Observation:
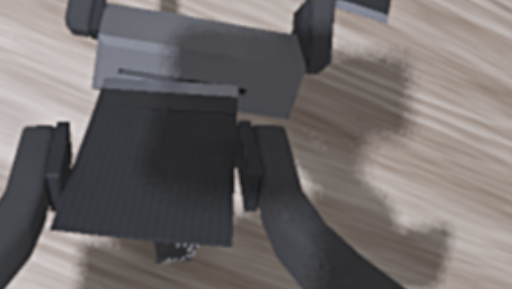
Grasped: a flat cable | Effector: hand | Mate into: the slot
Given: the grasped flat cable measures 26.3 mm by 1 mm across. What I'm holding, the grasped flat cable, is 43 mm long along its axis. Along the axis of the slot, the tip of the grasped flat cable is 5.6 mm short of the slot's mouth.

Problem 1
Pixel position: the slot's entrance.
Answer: (183, 82)

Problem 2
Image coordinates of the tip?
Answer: (170, 83)

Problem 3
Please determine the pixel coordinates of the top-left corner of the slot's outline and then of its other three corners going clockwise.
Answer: (119, 69), (246, 89), (245, 95), (118, 75)

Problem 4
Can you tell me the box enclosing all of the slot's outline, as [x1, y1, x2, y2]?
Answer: [118, 69, 246, 95]

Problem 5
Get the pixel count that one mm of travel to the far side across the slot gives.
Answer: 4.1

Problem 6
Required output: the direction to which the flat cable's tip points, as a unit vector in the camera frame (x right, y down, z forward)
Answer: [0.14, -0.48, 0.87]

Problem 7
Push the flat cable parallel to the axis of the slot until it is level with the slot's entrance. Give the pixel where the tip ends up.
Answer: (171, 68)

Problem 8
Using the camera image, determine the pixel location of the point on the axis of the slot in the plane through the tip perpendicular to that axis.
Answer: (182, 98)

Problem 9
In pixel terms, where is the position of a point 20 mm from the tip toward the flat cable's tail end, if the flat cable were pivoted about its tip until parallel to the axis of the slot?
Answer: (168, 147)

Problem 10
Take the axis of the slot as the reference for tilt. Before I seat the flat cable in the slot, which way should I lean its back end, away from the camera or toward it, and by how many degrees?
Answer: Away from the camera, by 2 degrees.

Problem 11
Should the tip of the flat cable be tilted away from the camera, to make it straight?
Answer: No

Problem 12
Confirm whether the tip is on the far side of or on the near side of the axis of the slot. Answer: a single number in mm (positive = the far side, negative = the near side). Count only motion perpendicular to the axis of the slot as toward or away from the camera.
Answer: -3

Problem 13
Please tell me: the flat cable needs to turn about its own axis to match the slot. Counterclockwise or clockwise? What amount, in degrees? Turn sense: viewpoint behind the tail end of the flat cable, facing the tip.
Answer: Clockwise, 10°

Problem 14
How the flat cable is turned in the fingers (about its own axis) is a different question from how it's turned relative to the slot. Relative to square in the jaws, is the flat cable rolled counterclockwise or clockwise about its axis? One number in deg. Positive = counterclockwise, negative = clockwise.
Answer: 0

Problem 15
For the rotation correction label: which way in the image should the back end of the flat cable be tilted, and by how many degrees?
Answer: Right, 5°

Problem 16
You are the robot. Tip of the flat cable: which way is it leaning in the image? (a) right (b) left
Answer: a

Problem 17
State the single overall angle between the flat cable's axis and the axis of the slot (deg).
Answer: 5°
